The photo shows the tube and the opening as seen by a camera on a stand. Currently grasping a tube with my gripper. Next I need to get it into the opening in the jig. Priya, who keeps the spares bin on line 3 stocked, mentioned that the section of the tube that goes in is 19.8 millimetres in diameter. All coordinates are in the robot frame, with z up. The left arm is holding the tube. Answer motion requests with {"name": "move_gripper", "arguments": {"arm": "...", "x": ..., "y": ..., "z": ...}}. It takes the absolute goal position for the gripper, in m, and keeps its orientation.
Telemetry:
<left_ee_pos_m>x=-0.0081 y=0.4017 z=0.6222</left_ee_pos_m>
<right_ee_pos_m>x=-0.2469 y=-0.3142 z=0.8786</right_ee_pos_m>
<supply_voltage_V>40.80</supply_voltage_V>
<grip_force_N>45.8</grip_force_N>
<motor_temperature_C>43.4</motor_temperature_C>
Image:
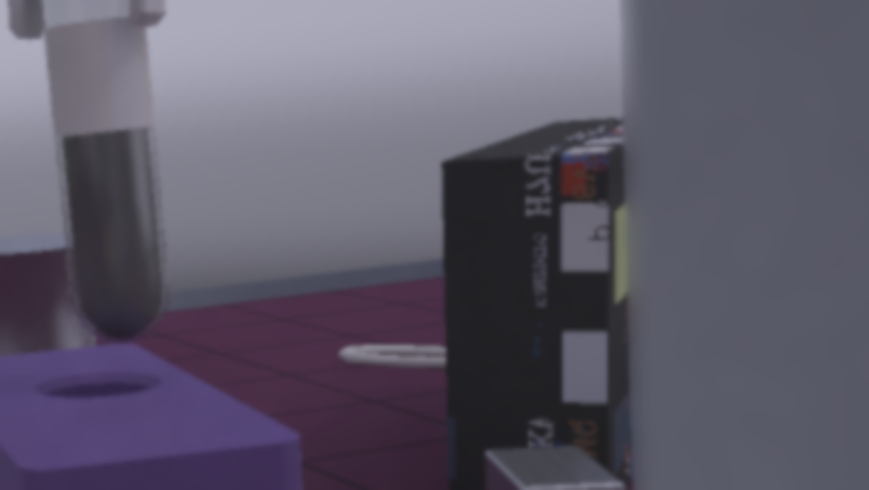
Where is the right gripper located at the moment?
x=-0.2469 y=-0.3142 z=0.8786

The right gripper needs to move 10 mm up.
{"name": "move_gripper", "arguments": {"arm": "right", "x": -0.2469, "y": -0.3142, "z": 0.8886}}
